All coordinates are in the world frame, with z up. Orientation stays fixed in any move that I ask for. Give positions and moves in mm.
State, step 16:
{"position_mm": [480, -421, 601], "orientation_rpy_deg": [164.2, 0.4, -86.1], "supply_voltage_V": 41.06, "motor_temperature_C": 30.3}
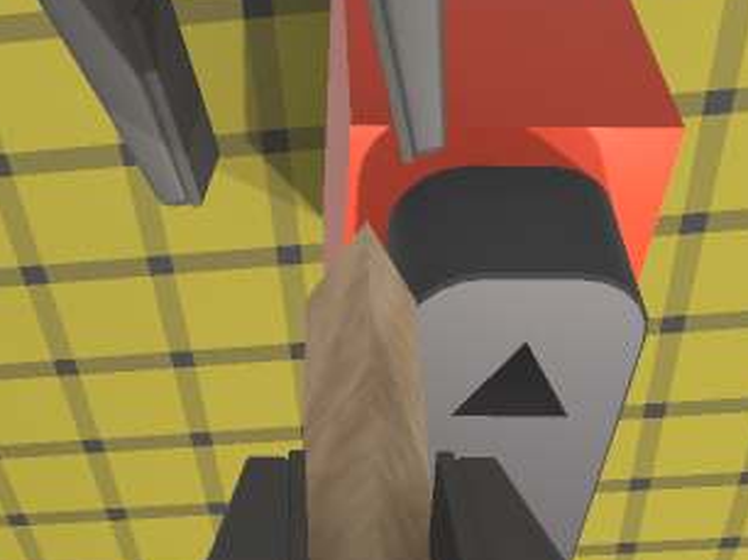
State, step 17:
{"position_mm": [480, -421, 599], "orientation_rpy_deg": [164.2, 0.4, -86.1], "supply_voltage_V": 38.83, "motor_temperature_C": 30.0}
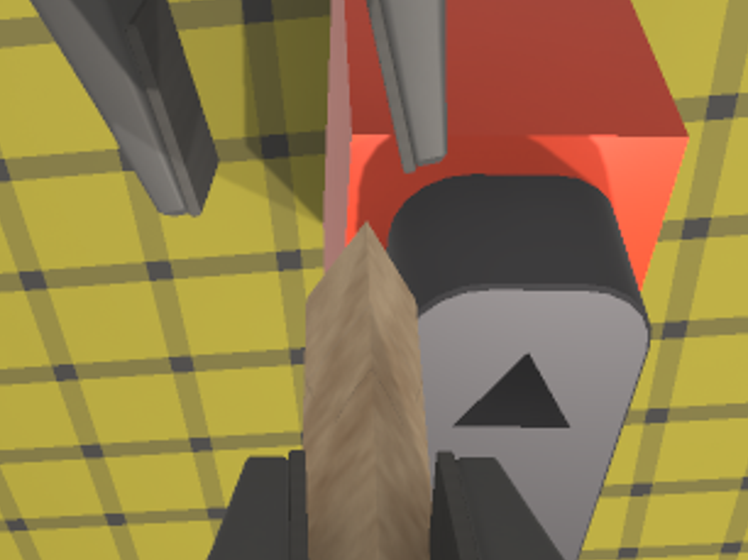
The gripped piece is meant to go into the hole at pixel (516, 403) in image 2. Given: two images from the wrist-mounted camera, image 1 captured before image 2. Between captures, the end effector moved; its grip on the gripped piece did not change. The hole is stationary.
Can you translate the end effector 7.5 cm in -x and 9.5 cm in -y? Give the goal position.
[405, -516, 599]
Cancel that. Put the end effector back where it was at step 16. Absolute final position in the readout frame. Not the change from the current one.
[480, -421, 601]
